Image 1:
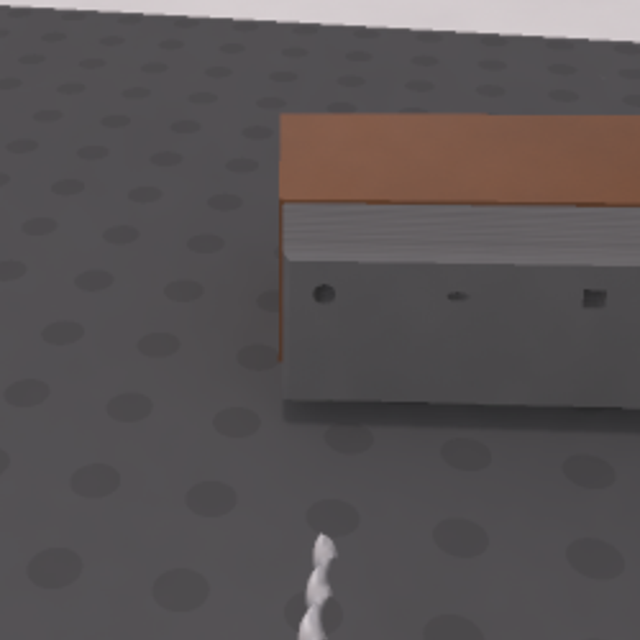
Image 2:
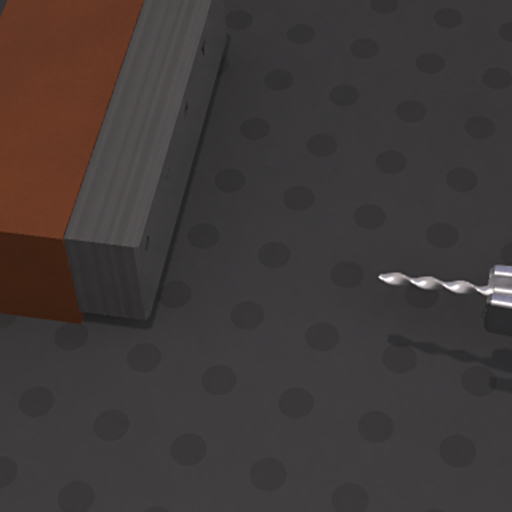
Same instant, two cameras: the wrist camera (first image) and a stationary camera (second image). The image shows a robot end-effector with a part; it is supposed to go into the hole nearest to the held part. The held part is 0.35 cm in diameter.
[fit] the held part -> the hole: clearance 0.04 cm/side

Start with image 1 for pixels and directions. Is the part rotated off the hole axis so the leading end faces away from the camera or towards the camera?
away

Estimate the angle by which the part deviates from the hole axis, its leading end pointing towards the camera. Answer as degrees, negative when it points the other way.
-10
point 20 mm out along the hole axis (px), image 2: (219, 252)
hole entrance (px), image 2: (147, 243)
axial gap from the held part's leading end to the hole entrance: 63.6 mm
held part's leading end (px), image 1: (327, 543)
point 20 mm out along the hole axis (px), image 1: (327, 357)
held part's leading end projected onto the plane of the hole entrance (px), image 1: (318, 296)
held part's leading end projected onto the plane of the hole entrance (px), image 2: (146, 247)

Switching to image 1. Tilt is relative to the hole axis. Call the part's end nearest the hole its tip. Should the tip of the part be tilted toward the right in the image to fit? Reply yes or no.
no

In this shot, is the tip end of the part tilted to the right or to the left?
It's tilted to the right.
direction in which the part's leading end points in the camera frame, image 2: [-0.93, -0.07, 0.36]
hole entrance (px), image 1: (324, 294)
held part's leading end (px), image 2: (380, 276)
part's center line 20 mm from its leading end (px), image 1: (312, 637)

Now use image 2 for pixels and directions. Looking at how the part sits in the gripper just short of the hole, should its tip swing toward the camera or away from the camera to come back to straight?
Its tip should swing 12° toward the camera.

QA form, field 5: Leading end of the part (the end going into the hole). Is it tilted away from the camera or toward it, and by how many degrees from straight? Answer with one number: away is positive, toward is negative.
12°
